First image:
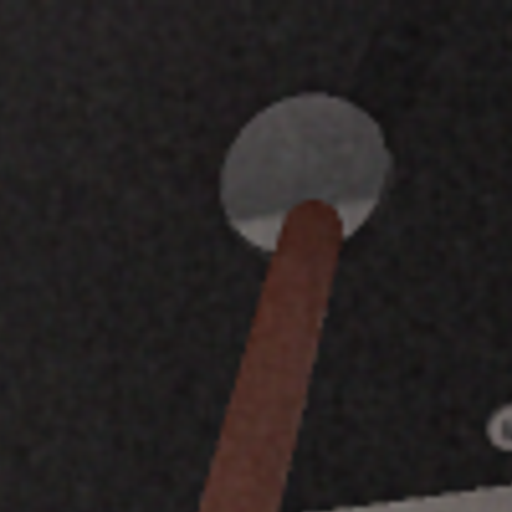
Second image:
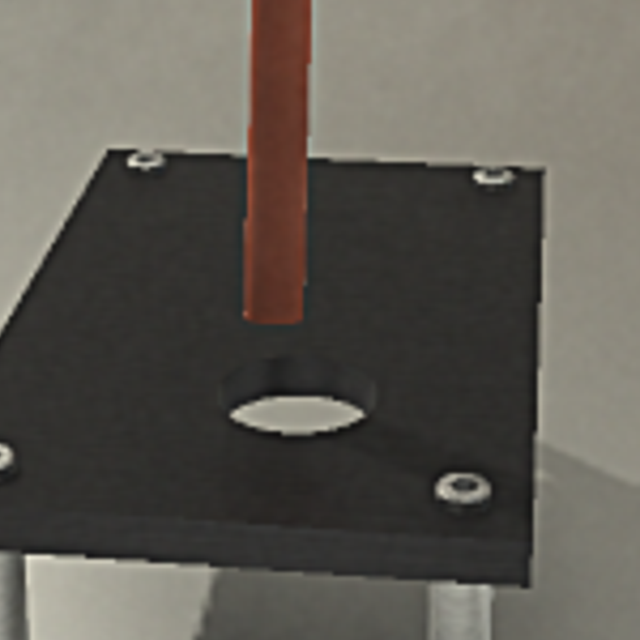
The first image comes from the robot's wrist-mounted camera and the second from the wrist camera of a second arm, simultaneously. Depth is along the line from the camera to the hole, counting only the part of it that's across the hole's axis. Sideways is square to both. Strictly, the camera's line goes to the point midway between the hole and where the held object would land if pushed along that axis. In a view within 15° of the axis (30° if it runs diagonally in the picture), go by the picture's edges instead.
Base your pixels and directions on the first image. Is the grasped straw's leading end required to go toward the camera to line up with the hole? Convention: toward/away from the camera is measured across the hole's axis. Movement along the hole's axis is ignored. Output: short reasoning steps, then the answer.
The first image: tip at x=312, y=231, hole at x=306, y=182
The second image: tip at x=273, y=316, hole at x=297, y=392
Let g be the gap along the axis, d the offset away from the first image's camera, and s the offset to the right in the first image
s ≈ -1.0 mm
In the first image it looks 3.7 mm out along the axis: 0.27 g + 0.96 d + 0.01 s = 3.7
In the second image it looks 6.5 mm out along the axis: 0.88 g - 0.08 d - 0.47 s = 6.5
Solving: g = 7.0 mm, d = 1.9 mm
So: yes
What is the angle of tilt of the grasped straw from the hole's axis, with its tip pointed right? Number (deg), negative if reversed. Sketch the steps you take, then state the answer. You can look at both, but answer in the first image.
Tip at x=312, y=231
50 mm back along its center line: x=257, y=439
If it were straight, that would be at x=388, y=429
The difference has a component of 125.8 px left
At about 15.24 px/mm, that's 125.8 / 15.24 = 8.3 mm
Its rear end leans asin(8.3 / 50) = 10° that way, so its tip points right
So: 10
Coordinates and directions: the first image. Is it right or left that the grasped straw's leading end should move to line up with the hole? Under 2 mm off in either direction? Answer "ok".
ok
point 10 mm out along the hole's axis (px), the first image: x=319, y=214
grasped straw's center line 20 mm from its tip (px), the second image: x=279, y=85
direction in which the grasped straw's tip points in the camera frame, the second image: [-0.03, 0.98, 0.21]
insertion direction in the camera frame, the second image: [0.00, 0.93, 0.37]
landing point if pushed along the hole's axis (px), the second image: x=274, y=389
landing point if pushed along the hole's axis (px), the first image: x=303, y=208
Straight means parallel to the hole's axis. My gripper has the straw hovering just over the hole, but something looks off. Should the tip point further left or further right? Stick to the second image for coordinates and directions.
Further right.
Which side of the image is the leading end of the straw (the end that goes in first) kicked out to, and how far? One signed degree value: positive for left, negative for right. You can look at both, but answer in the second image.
2°
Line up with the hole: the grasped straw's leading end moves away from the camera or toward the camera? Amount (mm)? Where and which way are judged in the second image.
toward, 0.7 mm
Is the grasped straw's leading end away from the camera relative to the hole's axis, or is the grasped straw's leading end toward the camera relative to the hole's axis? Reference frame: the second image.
away
